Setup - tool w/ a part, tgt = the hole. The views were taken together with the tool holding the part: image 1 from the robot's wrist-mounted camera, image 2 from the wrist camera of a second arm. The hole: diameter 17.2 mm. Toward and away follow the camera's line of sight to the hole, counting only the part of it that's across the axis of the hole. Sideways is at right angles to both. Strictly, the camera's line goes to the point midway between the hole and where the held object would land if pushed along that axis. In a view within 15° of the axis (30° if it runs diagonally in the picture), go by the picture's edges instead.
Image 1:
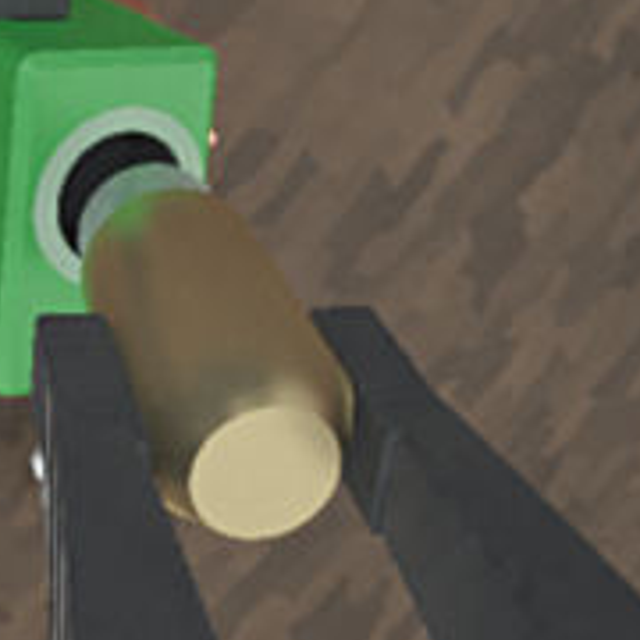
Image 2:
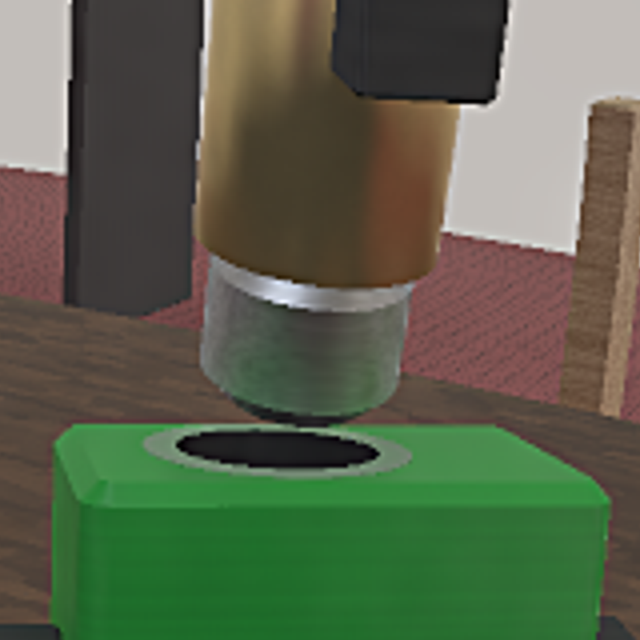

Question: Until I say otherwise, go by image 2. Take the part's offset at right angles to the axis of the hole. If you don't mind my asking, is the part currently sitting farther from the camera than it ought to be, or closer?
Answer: farther
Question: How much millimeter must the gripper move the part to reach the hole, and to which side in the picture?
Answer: 1.3 mm to the left
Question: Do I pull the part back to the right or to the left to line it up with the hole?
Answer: left
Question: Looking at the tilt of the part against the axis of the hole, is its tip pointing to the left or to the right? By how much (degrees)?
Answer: 5 deg left
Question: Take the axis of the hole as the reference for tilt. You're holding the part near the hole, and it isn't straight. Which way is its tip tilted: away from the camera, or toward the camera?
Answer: away
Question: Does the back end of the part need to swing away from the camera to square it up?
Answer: Yes
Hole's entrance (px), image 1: [121, 199]
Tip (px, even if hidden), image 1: [146, 223]
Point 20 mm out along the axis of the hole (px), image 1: [207, 263]
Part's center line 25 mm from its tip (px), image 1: [192, 318]
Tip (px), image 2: [294, 395]
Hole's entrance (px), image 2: [277, 448]
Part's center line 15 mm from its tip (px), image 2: [317, 228]
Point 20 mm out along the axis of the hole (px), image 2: [285, 208]
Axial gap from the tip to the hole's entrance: 4.3 mm
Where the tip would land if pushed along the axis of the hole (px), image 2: [292, 445]
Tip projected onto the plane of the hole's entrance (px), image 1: [128, 210]
